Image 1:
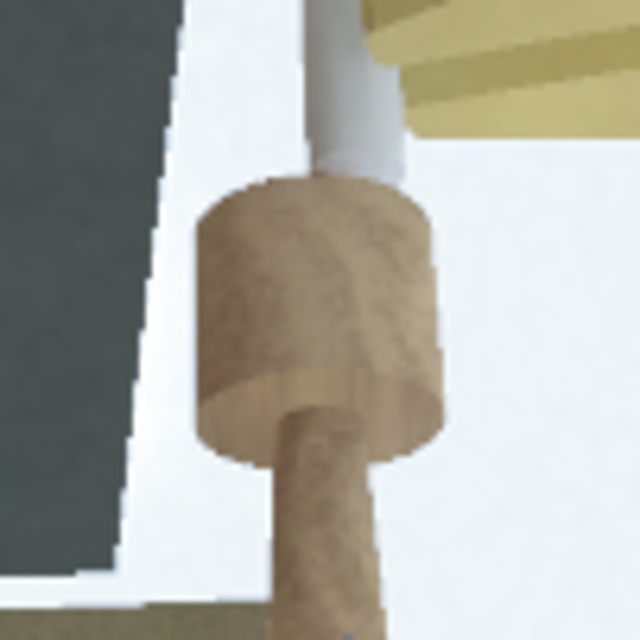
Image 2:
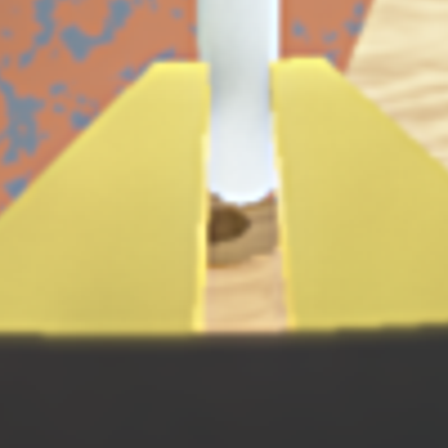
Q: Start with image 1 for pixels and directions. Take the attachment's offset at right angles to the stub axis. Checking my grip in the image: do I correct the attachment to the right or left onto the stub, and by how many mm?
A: Right, 3.8 mm
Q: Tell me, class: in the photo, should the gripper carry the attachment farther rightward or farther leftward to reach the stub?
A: It should carry it farther rightward.
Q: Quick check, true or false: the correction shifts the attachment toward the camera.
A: False
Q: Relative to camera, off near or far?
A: Near
